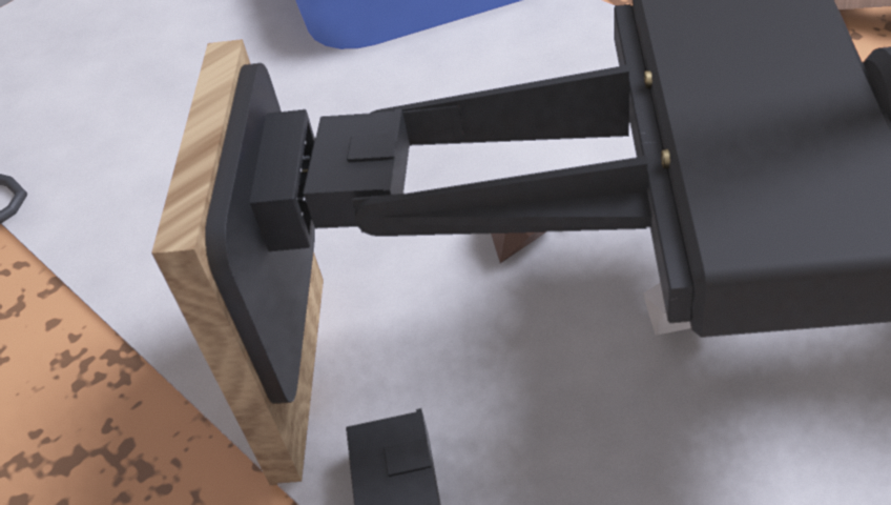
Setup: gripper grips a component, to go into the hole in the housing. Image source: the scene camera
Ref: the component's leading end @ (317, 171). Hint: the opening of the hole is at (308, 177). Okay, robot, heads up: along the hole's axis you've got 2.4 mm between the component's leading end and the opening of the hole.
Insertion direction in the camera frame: [-0.99, 0.09, 0.10]
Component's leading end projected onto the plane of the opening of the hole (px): (309, 172)
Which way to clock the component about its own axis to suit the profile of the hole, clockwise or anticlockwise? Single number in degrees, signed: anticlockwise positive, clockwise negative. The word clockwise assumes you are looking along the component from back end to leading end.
0
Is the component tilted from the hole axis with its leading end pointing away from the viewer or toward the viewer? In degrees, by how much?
Away, 3 deg
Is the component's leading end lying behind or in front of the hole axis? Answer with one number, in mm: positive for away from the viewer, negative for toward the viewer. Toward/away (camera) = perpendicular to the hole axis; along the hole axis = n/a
1.7
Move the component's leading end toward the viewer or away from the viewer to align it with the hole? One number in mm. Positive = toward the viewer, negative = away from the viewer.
1.7
